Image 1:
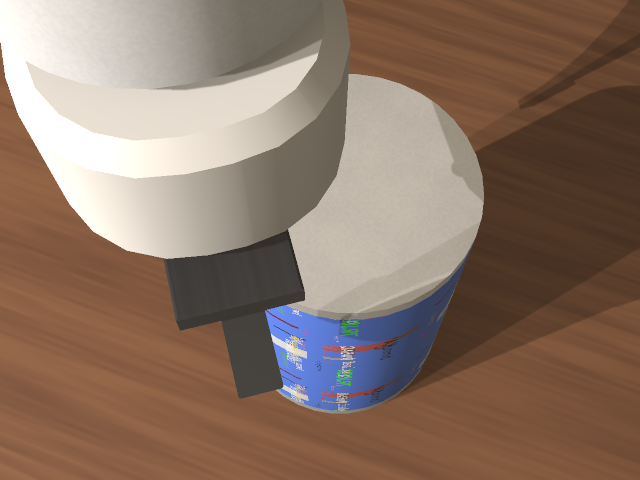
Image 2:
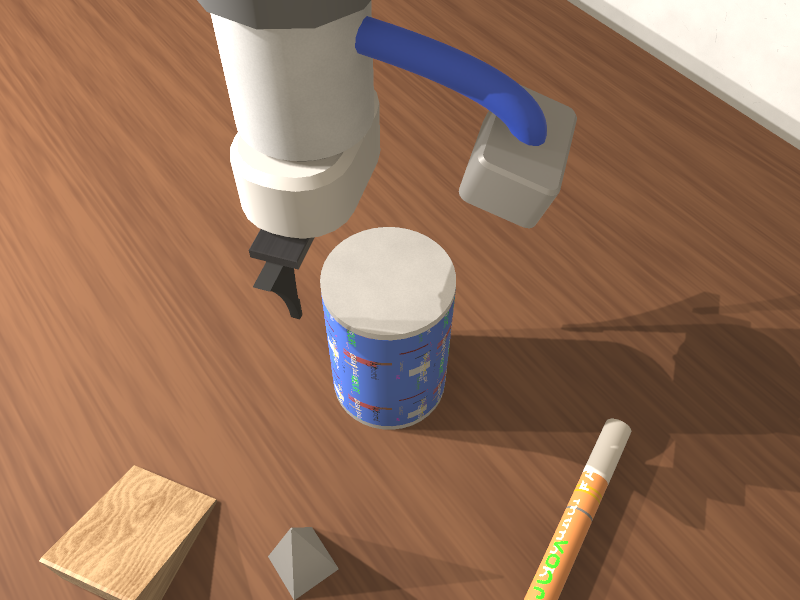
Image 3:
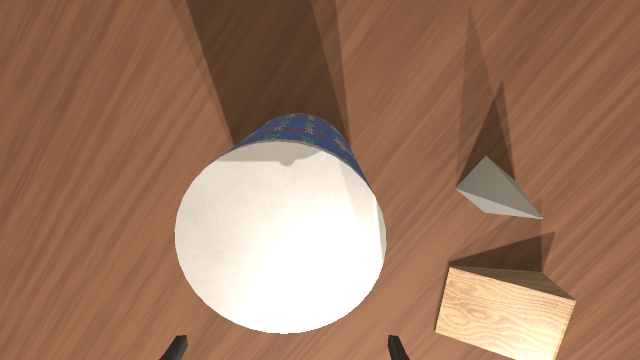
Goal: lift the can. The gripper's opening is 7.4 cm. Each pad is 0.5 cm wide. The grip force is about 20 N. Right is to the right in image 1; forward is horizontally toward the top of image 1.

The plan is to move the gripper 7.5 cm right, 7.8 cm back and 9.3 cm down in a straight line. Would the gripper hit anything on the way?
Yes
